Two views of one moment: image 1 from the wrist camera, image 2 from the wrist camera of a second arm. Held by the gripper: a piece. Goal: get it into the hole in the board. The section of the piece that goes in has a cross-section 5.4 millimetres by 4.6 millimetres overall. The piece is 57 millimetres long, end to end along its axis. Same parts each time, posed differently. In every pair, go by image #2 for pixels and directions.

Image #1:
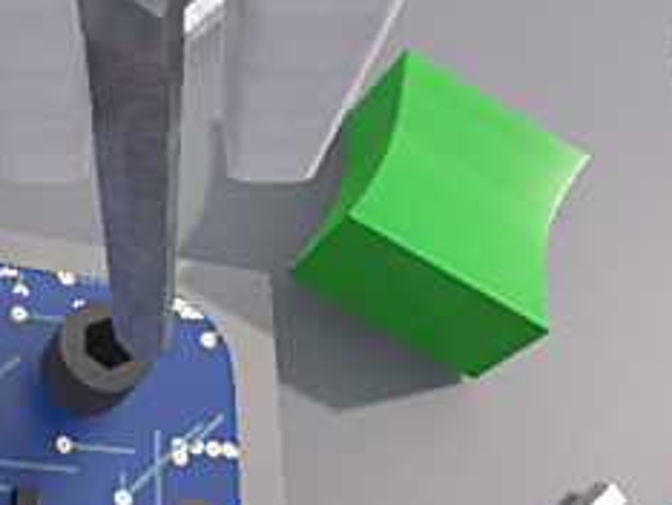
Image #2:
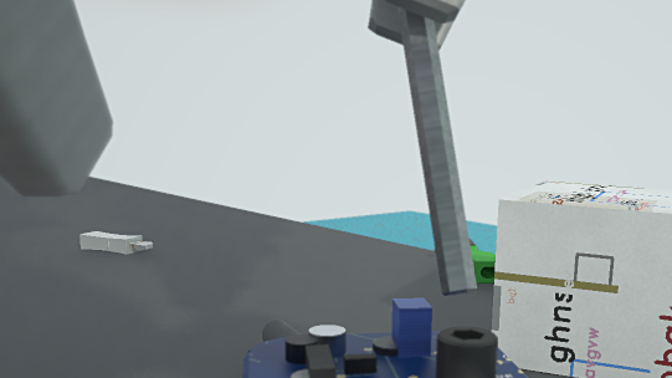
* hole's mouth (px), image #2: [467, 334]

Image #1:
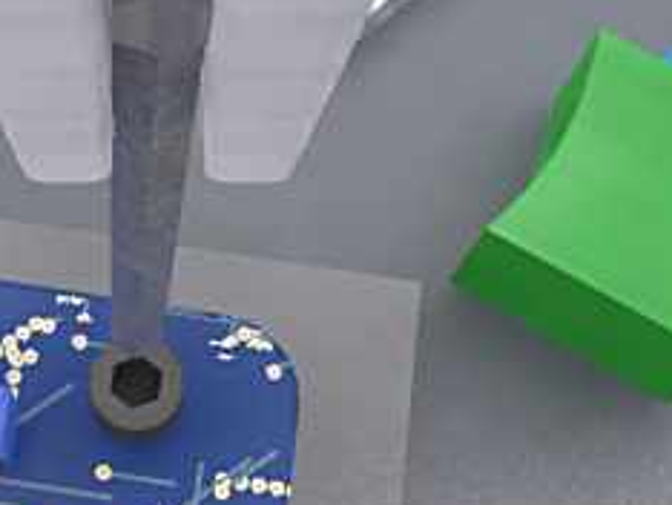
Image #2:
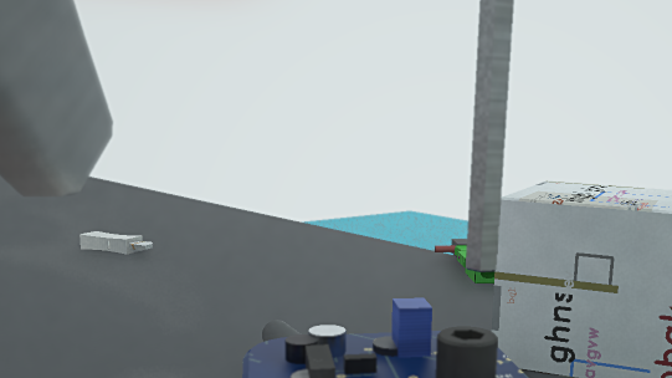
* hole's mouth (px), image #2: [467, 334]

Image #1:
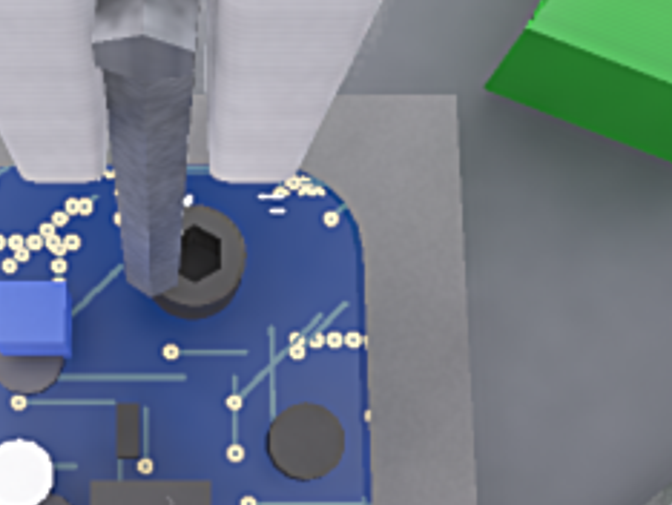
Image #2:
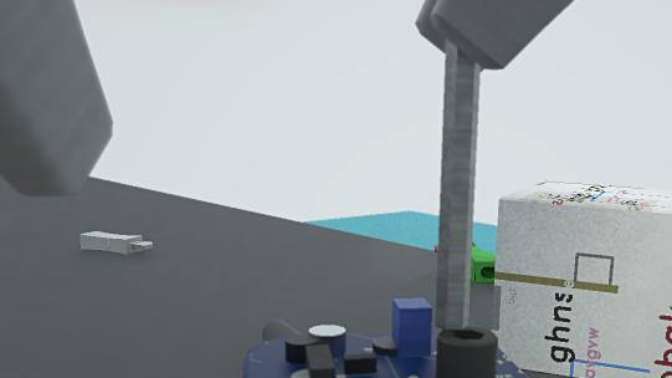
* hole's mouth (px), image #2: [467, 334]

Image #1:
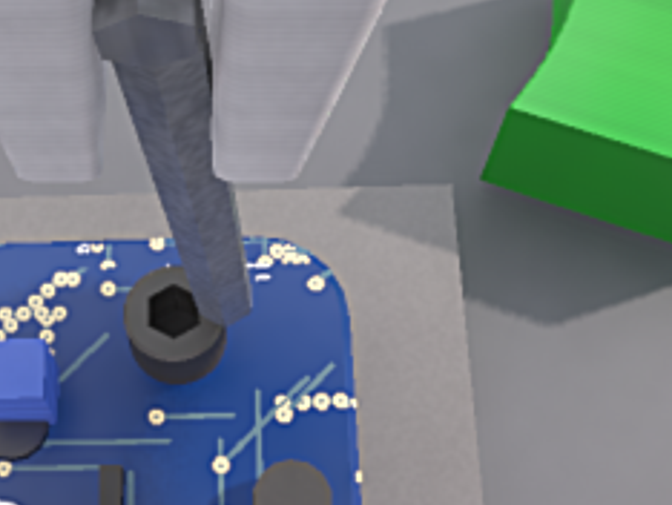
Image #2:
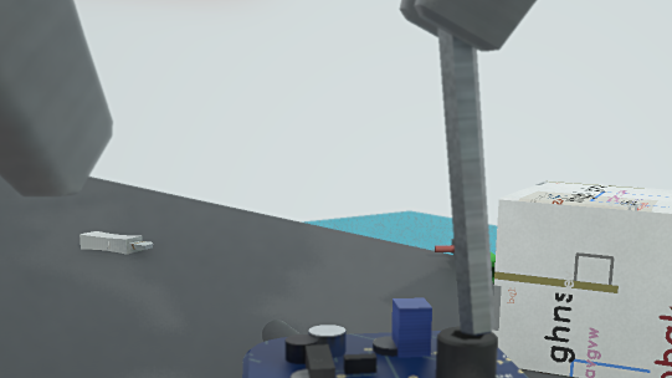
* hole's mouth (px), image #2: [467, 334]
